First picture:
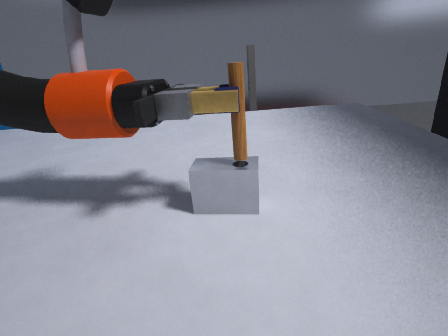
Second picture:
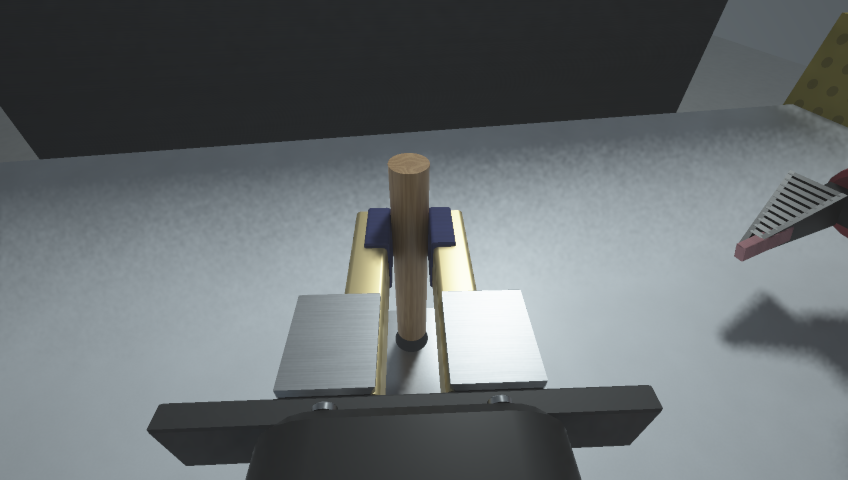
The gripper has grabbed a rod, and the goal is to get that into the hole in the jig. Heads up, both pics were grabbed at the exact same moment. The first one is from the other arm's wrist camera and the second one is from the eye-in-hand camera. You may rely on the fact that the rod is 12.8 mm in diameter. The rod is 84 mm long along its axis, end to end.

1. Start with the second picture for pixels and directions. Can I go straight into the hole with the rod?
Yes. It's lined up and straight, so guide it straight in.
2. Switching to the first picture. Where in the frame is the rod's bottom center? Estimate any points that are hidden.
[240, 158]
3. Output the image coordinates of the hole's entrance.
[240, 163]
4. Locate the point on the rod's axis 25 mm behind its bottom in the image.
[239, 132]
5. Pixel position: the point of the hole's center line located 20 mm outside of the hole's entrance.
[239, 143]
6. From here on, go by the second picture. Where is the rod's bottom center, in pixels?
[411, 328]
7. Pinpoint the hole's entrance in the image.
[411, 337]
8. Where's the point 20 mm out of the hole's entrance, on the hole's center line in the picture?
[411, 310]
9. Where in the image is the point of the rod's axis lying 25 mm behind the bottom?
[411, 292]
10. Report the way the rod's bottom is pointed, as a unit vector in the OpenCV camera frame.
[-0.02, 0.75, 0.66]
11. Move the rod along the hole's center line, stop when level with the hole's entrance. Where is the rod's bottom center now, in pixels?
[412, 336]
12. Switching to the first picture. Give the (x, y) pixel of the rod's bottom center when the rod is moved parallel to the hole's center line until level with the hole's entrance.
[241, 163]
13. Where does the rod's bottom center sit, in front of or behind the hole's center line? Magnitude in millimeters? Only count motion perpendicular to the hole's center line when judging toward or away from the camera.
0.3 mm in front
